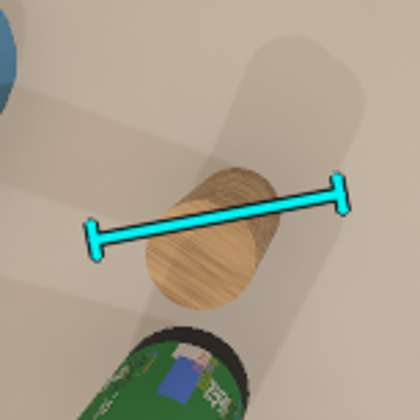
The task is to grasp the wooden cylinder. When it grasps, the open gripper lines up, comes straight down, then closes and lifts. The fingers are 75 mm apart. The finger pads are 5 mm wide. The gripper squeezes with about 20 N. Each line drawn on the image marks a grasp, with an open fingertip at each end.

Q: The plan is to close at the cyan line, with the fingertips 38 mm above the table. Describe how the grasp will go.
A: It's held firmly, and lifts cleanly.
